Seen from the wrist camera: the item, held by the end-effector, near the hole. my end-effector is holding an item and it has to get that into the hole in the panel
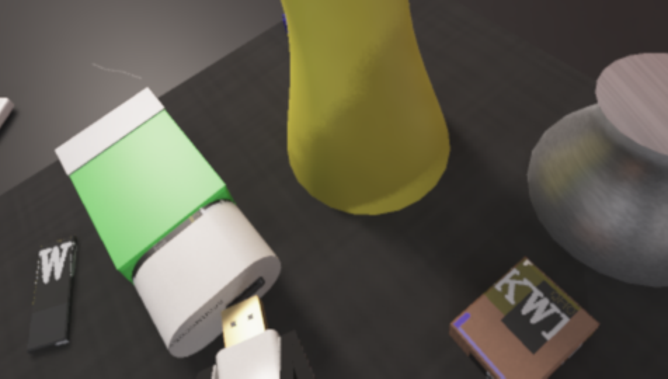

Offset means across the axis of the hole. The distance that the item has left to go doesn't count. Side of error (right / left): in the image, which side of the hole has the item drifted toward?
Left

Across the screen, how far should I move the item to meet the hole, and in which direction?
2.9 mm to the right

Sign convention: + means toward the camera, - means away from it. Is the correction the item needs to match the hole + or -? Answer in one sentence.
The correction is -.

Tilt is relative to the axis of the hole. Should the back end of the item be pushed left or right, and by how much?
Right, 21°

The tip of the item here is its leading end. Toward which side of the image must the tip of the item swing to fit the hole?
Left

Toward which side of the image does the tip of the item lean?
Right

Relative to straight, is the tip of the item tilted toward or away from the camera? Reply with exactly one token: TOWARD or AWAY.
AWAY

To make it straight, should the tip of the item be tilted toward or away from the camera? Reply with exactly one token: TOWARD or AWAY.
TOWARD

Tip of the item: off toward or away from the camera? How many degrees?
Away, 14°
